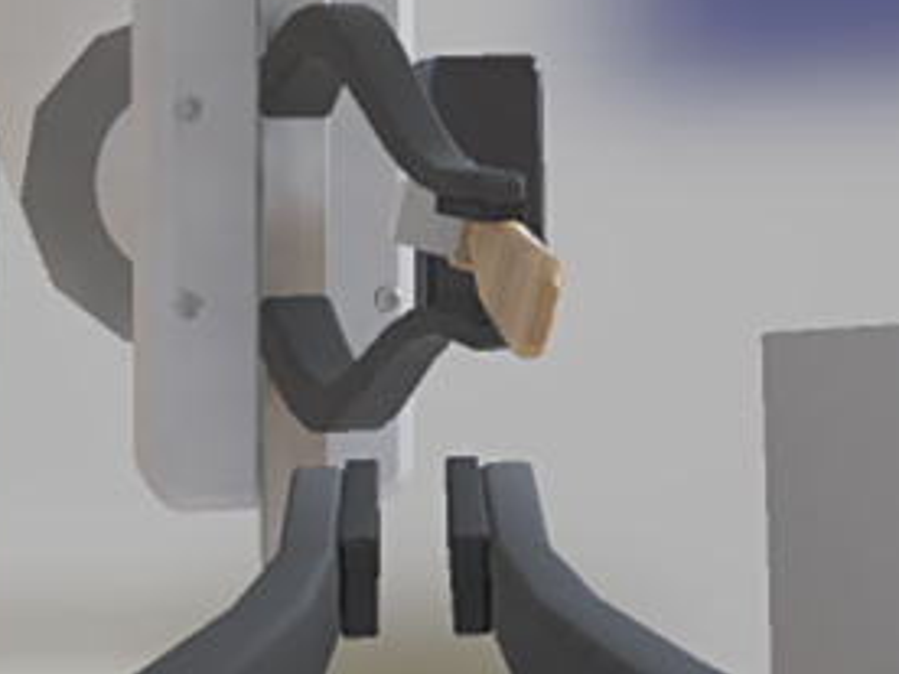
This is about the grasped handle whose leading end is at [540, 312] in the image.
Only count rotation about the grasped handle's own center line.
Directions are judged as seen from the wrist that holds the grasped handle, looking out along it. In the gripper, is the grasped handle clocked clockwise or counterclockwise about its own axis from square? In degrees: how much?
counterclockwise, 13.9 deg
